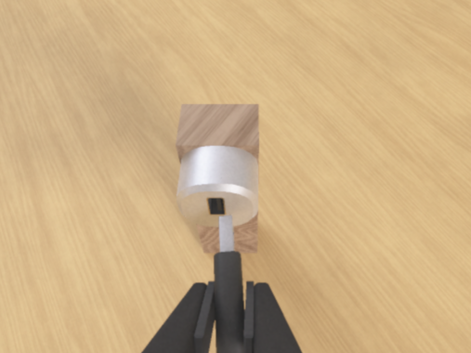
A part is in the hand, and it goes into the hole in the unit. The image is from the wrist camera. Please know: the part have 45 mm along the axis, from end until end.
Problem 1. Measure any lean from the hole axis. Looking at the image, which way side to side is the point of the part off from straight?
Left
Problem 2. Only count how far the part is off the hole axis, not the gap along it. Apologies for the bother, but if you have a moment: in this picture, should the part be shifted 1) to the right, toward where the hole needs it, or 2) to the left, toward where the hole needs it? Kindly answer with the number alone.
2
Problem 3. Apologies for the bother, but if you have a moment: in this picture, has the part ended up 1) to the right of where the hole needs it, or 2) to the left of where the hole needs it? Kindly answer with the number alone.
1
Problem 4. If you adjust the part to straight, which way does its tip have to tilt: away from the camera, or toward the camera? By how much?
Away from the camera, 5 degrees
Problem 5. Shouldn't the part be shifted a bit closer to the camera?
Yes
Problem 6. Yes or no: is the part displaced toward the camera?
No
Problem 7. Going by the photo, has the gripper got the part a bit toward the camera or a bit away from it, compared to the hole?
A bit away from the camera, 2.4 mm.
